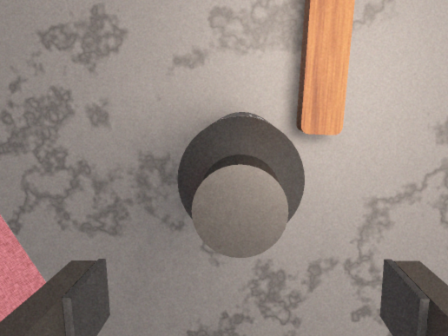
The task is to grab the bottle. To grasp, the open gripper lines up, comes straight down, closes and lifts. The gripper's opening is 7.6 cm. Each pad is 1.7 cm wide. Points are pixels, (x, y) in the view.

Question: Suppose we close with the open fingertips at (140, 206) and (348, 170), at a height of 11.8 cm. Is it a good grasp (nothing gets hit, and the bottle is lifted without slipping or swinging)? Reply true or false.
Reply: true
